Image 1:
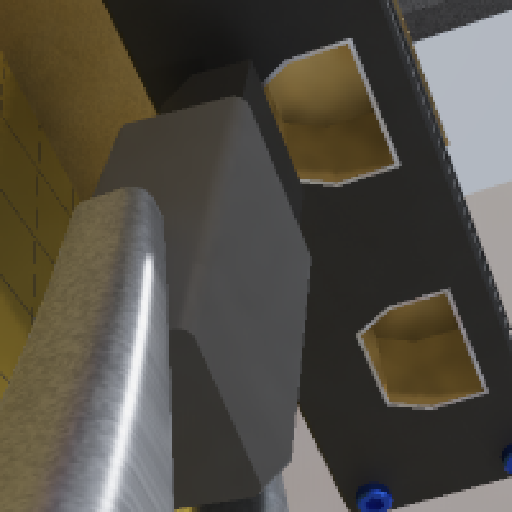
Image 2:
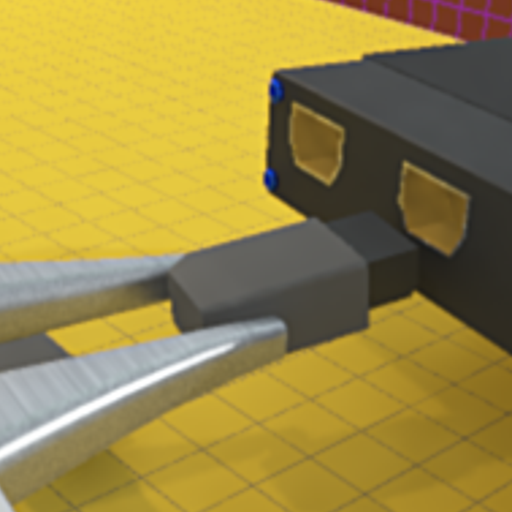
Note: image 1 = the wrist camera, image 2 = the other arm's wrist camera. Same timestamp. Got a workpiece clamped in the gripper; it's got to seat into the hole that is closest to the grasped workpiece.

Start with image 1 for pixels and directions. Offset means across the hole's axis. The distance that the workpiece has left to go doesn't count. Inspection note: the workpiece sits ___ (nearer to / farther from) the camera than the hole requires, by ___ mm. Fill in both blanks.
Nearer to, 2.6 mm

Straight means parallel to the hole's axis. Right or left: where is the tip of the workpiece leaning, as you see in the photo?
right

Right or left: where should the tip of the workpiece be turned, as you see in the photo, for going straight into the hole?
left

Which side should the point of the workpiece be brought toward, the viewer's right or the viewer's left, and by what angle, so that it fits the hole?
The viewer's left, 9°

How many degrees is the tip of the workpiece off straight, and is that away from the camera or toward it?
5°, away from the camera

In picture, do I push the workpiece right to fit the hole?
Yes
